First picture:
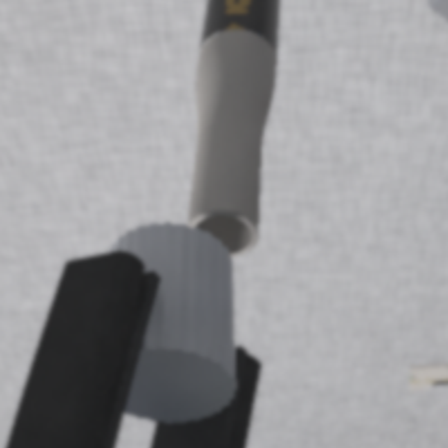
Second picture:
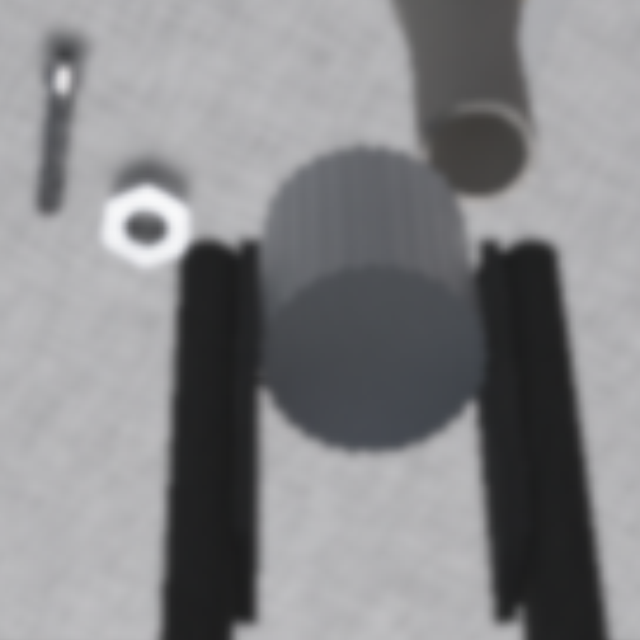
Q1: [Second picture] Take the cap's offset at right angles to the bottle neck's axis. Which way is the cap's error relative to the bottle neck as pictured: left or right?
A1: Left
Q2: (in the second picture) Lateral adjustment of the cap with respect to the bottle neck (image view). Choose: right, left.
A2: Right
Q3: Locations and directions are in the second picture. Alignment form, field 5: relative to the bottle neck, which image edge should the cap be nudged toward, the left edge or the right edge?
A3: Right edge
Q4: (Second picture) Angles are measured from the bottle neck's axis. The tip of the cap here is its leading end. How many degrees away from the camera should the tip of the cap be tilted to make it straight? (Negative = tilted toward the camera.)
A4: -2.2°
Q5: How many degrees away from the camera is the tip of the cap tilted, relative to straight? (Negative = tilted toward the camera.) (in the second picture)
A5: 2.2°
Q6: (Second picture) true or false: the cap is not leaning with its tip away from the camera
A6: false
